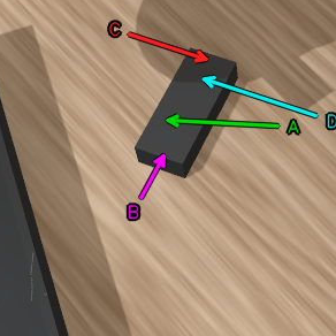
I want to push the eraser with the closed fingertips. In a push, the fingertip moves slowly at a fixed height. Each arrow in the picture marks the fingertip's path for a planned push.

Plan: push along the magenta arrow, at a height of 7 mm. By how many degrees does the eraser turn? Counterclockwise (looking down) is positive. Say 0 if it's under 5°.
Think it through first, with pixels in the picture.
The push goes from (141, 197) to (163, 156).
In the picture, it goes mostly up.
The center of mass is at (187, 111).
The push's line passes through the center of mass.
Pushing up, through the center of mass, slides it with almost no turn.
Answer: 0
